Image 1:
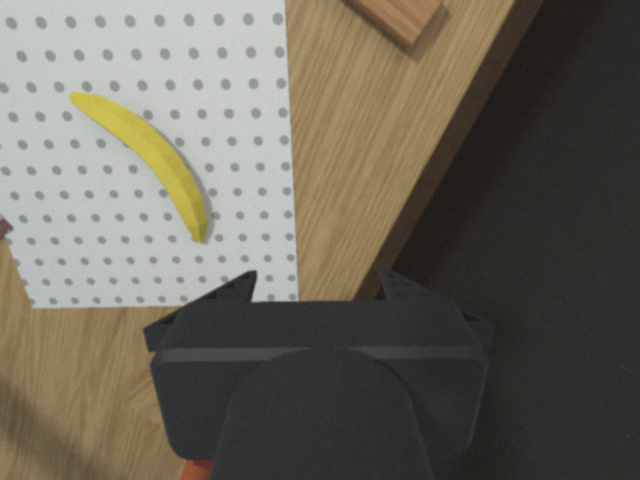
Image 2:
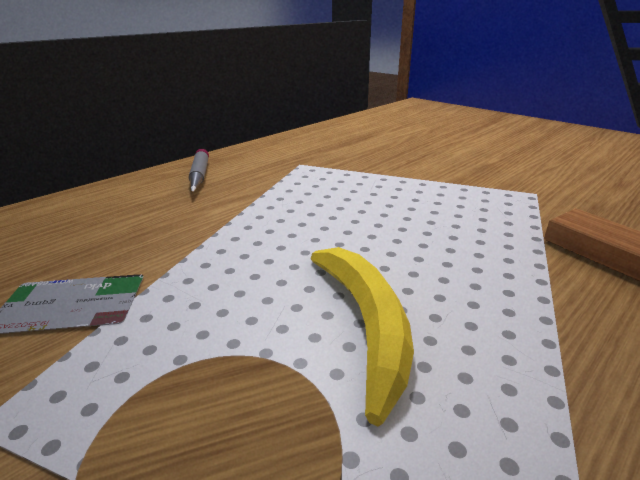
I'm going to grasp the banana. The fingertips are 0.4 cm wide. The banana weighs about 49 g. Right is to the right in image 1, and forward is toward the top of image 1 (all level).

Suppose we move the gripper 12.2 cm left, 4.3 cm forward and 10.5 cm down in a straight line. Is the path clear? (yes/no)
yes
